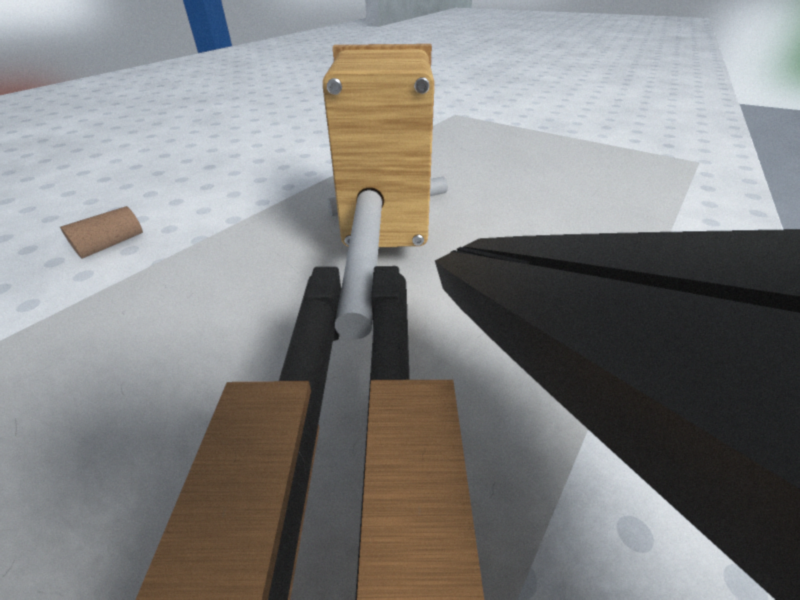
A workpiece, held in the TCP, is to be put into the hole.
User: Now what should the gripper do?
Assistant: It's lined up and straight, so slide it straight in.
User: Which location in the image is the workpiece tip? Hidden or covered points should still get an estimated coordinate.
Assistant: (369, 202)
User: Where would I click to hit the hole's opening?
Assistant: (370, 200)
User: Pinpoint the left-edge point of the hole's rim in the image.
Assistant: (356, 198)
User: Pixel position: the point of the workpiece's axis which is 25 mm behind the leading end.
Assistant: (366, 227)
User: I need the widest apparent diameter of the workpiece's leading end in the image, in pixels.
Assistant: 25
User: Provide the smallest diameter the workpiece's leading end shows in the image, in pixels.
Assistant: 22
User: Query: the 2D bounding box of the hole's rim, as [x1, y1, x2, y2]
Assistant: [356, 187, 384, 213]
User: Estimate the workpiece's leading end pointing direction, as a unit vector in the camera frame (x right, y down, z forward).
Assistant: [0.00, -0.65, 0.76]
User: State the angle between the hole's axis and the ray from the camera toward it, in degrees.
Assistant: 27
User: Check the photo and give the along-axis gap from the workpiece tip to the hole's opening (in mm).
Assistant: 3.1
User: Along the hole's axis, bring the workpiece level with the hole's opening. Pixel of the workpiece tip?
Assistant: (369, 199)
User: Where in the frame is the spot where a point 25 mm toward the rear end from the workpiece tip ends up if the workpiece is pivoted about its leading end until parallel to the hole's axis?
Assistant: (366, 227)
